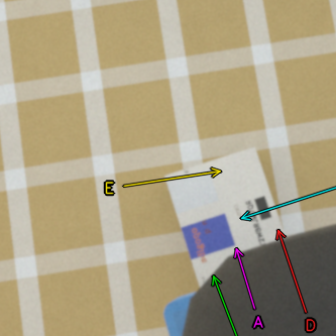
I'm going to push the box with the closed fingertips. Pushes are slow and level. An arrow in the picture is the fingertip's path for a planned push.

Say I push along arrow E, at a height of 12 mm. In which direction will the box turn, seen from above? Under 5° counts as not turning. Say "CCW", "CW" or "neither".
CW

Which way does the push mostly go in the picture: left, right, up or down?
right

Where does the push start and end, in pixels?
From (123, 186) to (220, 171)
